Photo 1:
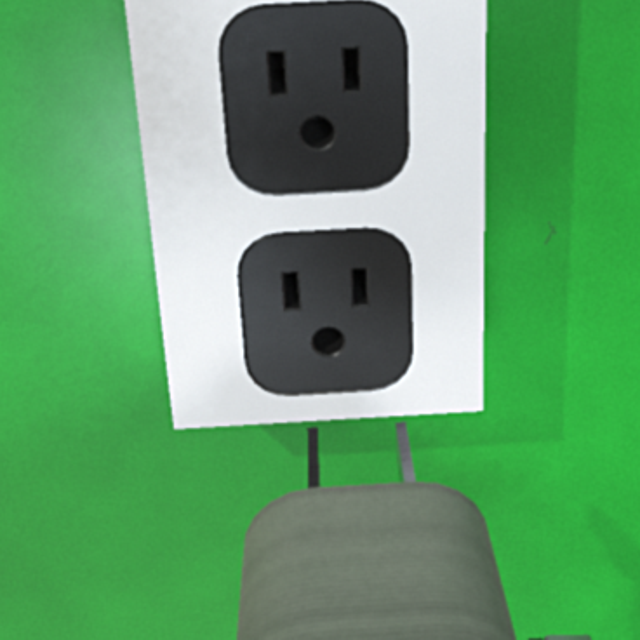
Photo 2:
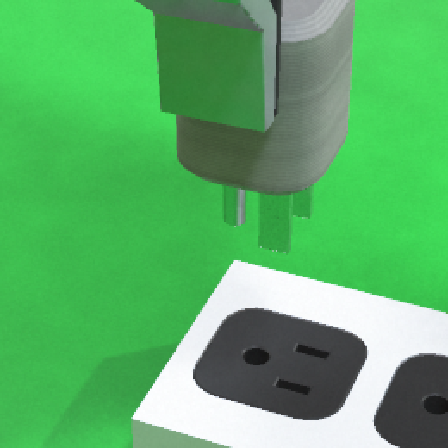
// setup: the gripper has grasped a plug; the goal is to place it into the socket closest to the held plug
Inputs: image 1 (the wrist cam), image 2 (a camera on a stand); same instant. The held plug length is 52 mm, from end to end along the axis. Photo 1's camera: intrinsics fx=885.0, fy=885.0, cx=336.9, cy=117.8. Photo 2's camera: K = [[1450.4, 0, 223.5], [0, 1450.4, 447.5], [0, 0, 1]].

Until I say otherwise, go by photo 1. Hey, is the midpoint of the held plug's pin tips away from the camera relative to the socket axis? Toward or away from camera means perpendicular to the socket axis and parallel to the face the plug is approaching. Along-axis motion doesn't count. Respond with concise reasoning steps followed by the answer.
Photo 1: leading end at (358, 469), socket at (327, 314)
Photo 2: leading end at (262, 226), socket at (280, 361)
Let g be the gap along the axis, d the offset away from photo 1's camera, and s the offset to the right in photo 1
s ≈ 3.3 mm
In photo 1 it looks 22.6 mm out along the axis: 0.5 g + 0.87 d - 0.02 s = 22.6
In photo 2 it looks 27.0 mm out along the axis: 0.75 g + 0.19 d - 0.63 s = 27.0
Solving: g = 37.7 mm, d = 4.4 mm
=> Yes
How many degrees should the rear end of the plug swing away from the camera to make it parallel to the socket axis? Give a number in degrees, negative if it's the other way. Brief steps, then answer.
Leading end at (358, 469)
20 mm back along its center line: (367, 580)
If it were straight, that would be at (368, 577)
The difference has a component of 2.9 px away from the camera
At about 6.31 px/mm, that's 2.9 / 6.31 = 0.5 mm
Its rear end leans asin(0.5 / 20) = 1° that way, so its leading end points toward the camera
=> -1
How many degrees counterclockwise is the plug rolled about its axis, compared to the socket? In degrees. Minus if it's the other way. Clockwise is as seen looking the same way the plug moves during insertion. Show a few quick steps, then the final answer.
Across its leading end, its midline runs from (310, 472) to (406, 466)
Matched to the socket, that would run from (310, 472) to (406, 466)
So it's rolled about 0°
=> 0
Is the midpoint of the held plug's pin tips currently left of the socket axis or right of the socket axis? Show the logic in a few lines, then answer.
Leading end at (358, 469), socket at (327, 314)
Gap along the axis ≈ 37.4 mm
Pushed straight in, it lands at (346, 334)
Its miss has a component of 17.6 px right
Scale that way ≈ 5.35 px/mm
Offset = 17.6 / 5.35 = 3.3 mm
=> Right
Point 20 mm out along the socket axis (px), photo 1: (330, 376)
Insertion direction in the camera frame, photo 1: [-0.04, -0.30, 0.95]
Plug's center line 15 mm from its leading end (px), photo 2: (262, 163)
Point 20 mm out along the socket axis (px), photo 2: (284, 290)
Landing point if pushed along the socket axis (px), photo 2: (256, 366)
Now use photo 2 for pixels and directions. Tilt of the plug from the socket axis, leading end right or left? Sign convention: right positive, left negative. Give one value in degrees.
+1
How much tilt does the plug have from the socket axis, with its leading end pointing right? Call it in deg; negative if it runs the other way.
+1
